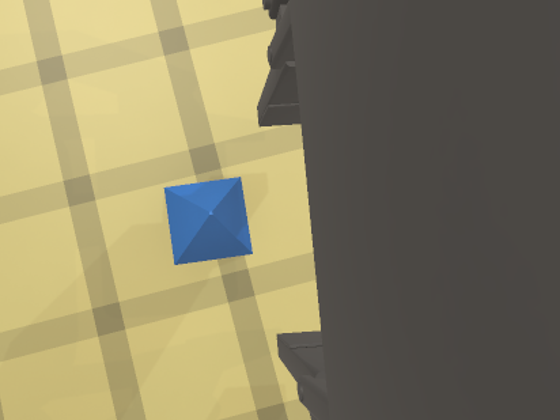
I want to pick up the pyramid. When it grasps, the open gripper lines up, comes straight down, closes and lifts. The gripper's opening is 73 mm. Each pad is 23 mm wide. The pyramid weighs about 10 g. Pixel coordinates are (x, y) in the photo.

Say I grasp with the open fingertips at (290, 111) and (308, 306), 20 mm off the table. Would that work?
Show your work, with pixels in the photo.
Way in: clear.
Between the pads: nothing. They close 15 mm to the side of it.
Answer: No
